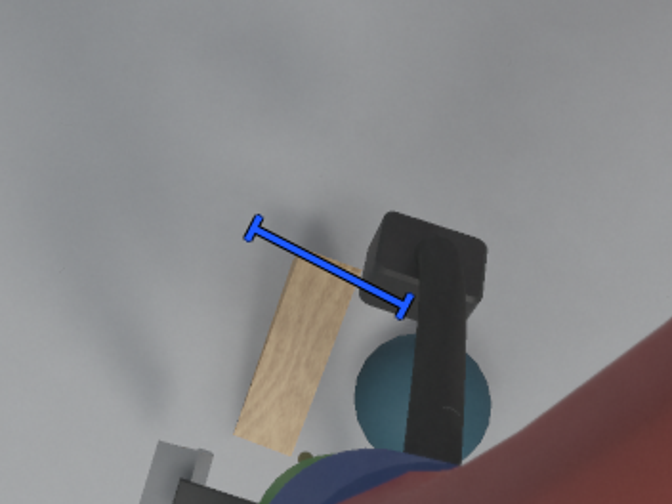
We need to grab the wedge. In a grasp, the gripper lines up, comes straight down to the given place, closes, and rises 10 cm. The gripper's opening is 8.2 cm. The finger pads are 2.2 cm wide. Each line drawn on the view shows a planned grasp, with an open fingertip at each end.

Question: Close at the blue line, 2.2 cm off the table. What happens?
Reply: It's held firmly, and lifts cleanly.
